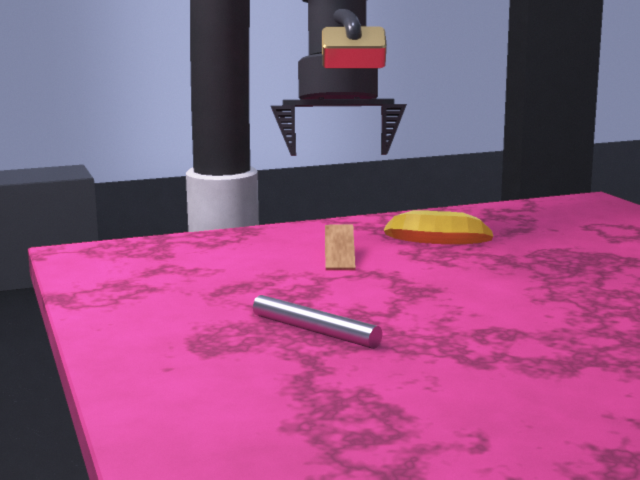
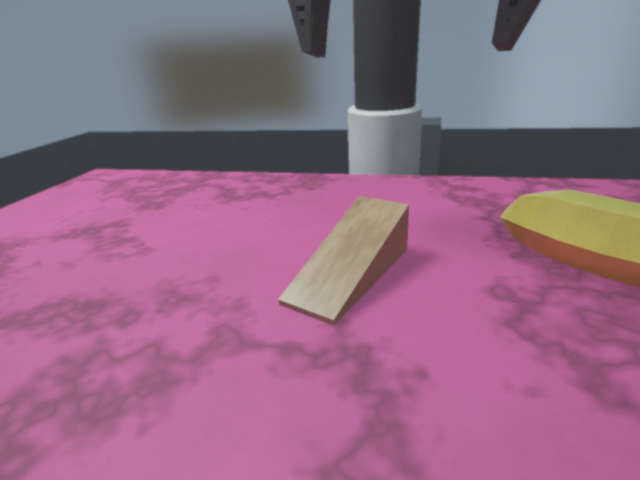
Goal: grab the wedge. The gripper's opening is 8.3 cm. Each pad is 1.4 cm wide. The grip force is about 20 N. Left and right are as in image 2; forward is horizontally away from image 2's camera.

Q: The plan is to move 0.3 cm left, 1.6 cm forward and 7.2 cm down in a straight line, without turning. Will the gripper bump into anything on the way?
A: No.
